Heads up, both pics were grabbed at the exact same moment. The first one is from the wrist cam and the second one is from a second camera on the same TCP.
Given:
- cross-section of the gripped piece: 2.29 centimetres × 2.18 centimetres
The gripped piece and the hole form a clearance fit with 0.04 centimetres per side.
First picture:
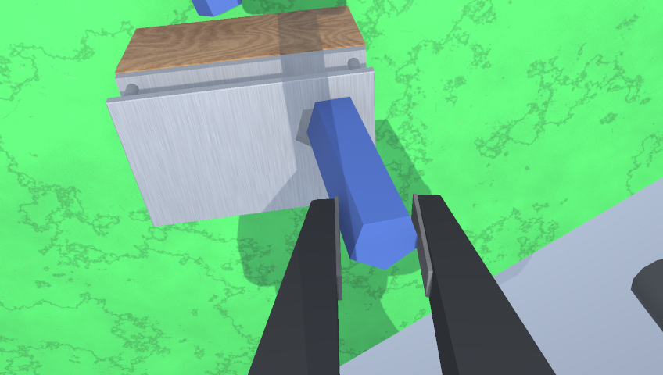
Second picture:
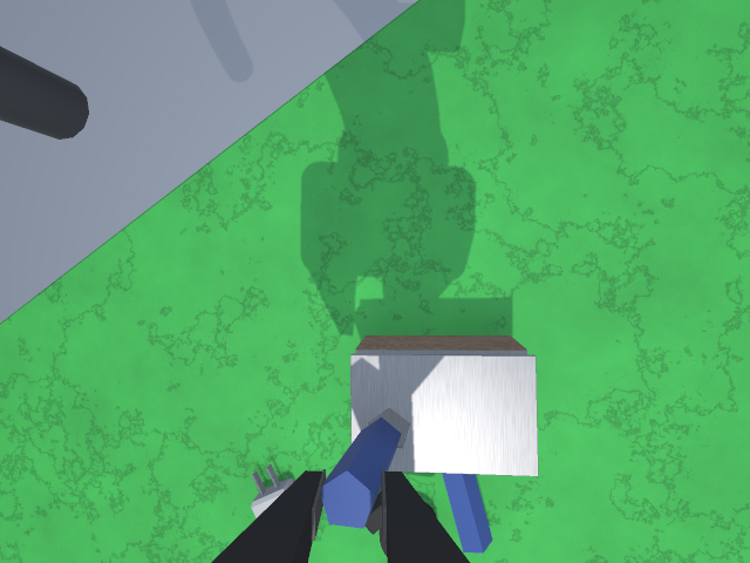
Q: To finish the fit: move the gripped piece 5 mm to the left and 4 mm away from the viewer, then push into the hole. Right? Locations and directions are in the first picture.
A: Not yet. Swing the gripped piece's rear end 5 deg to the left, pivoting on its leading end. Then make that move, and push it straight in.
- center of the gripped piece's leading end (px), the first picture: [333, 120]
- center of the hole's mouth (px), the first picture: [323, 128]
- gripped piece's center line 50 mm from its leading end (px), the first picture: [366, 198]
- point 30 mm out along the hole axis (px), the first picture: [332, 173]
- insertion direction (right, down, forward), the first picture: [-0.13, -0.64, 0.76]
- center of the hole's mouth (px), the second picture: [389, 429]
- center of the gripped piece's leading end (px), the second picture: [381, 438]
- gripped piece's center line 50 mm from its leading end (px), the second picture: [359, 477]
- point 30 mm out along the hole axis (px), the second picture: [384, 449]
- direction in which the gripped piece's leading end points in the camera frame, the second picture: [0.20, 0.02, 0.98]
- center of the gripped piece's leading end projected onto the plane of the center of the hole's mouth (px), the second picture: [381, 437]
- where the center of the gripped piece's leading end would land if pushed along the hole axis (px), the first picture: [333, 118]

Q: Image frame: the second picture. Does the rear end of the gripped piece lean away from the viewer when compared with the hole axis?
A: yes

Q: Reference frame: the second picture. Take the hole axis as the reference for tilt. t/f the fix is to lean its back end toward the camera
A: true
